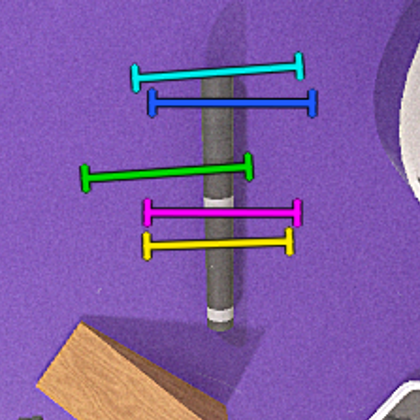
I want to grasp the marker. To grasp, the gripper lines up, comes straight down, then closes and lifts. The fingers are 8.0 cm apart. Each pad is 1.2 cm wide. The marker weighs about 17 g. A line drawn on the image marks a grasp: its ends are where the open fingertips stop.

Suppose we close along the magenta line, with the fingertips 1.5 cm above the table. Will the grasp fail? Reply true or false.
true
